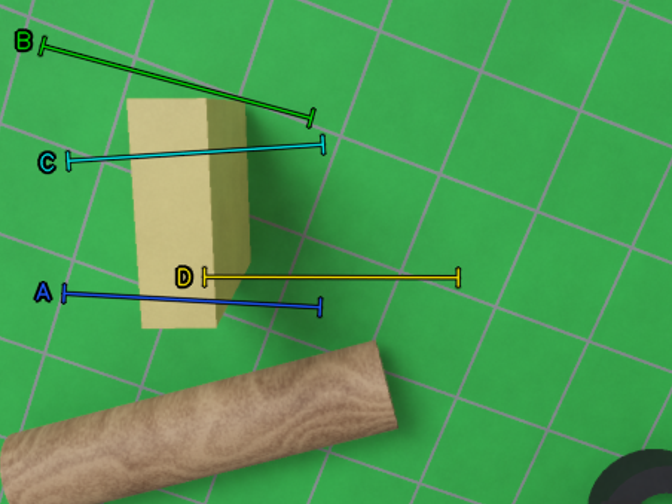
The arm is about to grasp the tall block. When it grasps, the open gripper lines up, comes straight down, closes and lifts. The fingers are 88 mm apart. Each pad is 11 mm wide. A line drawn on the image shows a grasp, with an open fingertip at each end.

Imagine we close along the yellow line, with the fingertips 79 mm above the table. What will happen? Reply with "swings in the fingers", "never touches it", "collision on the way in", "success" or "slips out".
collision on the way in
